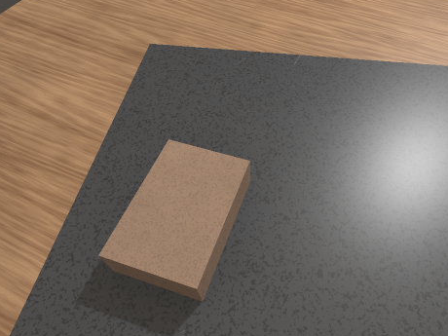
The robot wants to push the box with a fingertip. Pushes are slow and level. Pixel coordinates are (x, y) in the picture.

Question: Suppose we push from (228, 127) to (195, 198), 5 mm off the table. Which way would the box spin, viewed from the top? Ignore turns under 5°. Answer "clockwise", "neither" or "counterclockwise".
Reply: neither

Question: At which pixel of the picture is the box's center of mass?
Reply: (184, 213)

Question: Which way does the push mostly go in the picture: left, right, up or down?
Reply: down
